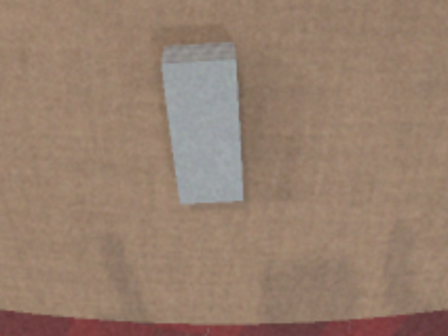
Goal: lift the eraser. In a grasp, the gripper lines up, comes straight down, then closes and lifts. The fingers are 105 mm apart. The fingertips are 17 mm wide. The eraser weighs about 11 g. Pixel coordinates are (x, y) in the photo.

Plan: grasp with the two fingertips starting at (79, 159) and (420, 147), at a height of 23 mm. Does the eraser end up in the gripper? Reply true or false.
false
